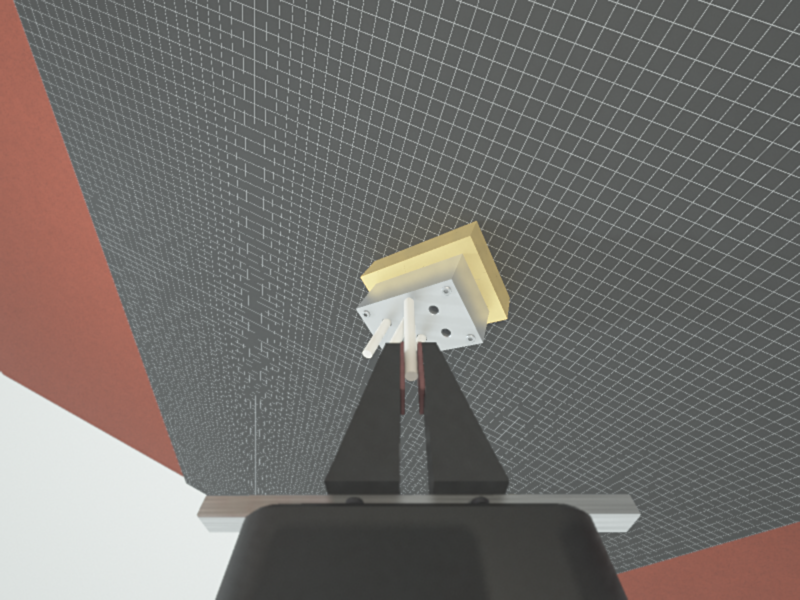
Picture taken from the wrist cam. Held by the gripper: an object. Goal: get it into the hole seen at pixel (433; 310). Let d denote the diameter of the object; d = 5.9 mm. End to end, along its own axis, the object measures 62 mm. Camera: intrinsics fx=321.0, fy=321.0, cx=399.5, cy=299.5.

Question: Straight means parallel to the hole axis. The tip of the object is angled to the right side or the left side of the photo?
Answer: It is angled to the left side.
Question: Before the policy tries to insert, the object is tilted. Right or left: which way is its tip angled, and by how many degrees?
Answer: Left, 18 degrees
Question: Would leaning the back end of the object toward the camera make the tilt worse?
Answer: Yes
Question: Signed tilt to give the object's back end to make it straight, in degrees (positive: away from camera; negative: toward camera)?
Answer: +8°
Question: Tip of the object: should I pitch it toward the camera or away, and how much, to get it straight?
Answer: Toward, 8°
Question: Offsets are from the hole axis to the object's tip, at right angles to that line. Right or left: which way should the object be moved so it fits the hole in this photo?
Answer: right
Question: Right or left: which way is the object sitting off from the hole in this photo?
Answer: left
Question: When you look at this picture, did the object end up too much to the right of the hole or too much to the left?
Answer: left
